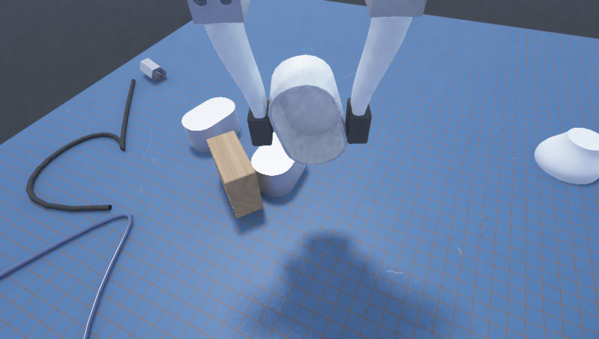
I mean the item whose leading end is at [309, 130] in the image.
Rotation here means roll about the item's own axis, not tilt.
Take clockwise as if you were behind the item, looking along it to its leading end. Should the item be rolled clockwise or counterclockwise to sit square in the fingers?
Counterclockwise
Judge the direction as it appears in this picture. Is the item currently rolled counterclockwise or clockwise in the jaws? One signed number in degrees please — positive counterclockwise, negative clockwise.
16
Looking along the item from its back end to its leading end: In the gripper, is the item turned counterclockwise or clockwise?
Clockwise
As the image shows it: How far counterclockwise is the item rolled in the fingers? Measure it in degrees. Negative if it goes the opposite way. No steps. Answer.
16
